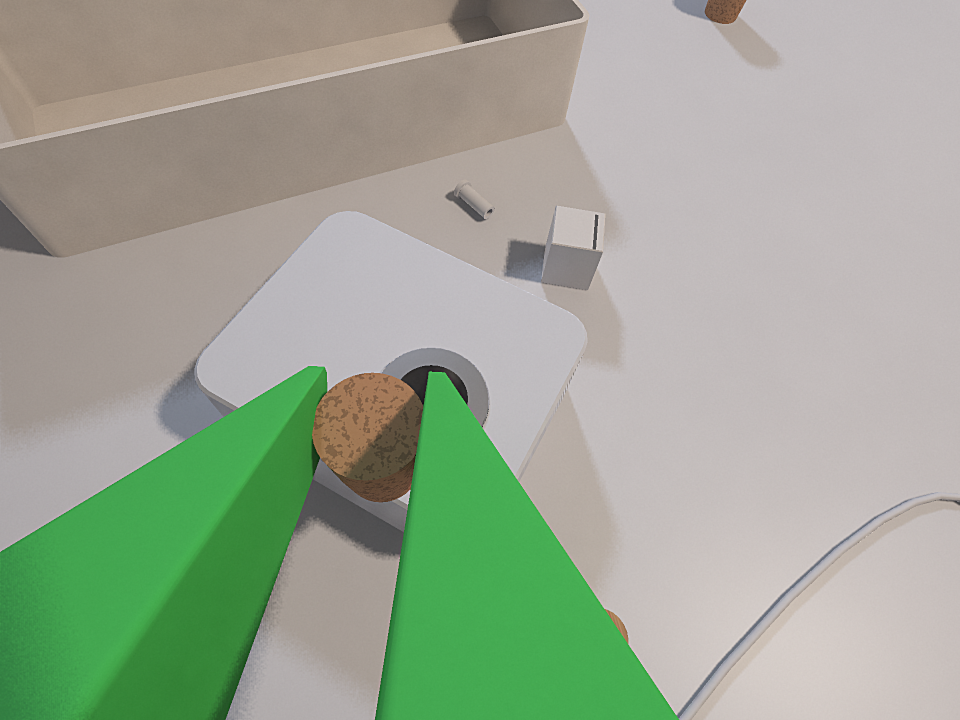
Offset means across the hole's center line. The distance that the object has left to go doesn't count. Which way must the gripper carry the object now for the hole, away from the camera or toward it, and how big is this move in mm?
Away from the camera, 23.5 mm.
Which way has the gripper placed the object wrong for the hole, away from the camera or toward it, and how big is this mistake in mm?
Toward the camera, 23.5 mm.
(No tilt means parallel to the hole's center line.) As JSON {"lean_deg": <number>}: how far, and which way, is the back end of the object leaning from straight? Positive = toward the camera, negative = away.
{"lean_deg": 3}
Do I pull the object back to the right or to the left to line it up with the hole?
right
